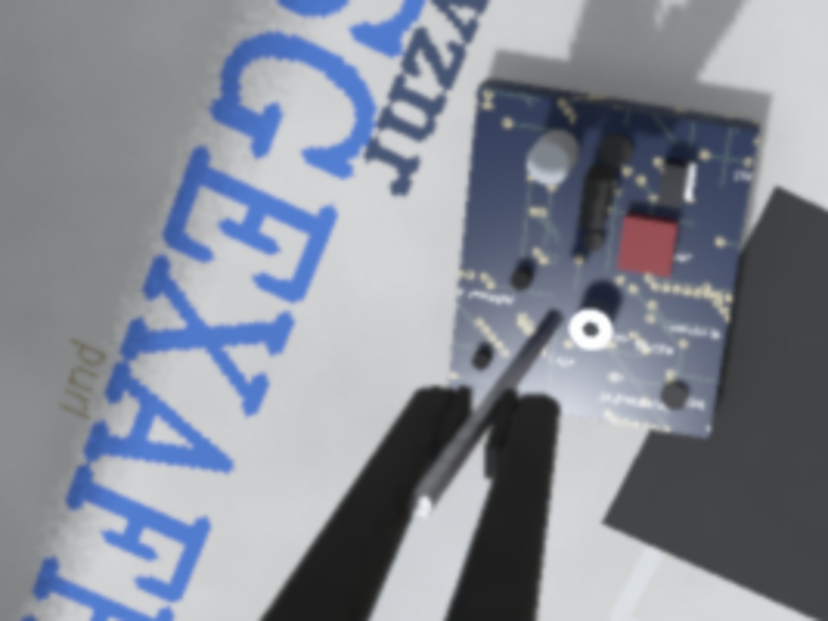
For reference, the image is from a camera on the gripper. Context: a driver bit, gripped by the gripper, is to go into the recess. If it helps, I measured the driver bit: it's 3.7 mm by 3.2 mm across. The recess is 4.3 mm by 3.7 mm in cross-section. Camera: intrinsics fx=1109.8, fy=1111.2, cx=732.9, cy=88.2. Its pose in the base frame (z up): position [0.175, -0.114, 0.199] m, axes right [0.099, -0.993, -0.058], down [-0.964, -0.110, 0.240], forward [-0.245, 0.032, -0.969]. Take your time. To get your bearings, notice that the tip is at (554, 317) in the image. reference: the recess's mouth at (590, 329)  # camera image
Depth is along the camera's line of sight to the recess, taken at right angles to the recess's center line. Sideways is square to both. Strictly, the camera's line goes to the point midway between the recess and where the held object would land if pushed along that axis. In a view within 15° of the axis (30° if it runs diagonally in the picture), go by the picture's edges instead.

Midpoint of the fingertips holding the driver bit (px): (488, 403)
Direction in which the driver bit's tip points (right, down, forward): [0.12, -0.19, 0.97]
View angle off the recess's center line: 28 degrees
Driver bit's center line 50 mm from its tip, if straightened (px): (476, 478)
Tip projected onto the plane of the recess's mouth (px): (560, 305)
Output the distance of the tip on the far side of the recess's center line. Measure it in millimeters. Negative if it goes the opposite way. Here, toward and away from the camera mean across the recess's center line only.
-2.1
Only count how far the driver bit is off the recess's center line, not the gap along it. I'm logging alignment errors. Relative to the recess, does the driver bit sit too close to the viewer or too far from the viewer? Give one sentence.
It sits too close to the viewer.
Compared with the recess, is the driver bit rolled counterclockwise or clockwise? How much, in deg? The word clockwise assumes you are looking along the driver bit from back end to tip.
Unclear from this view: somewhere between 24 degrees clockwise and 16 degrees counterclockwise. I'd look again from closer, or from another side.
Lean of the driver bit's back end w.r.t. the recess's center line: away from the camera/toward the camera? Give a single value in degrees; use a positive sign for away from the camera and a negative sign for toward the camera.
-1
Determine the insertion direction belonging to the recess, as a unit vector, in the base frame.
[0.00, 0.00, -1.00]
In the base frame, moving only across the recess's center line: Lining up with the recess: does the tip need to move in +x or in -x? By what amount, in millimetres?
-x, 4.1 mm
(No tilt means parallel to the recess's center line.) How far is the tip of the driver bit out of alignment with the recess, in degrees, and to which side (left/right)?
5 degrees, right
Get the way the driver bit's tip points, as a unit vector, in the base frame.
[-0.04, -0.07, -1.00]
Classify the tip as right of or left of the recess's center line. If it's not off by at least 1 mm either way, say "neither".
Left
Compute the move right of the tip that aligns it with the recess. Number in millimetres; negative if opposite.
6.9
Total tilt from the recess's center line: 5 degrees
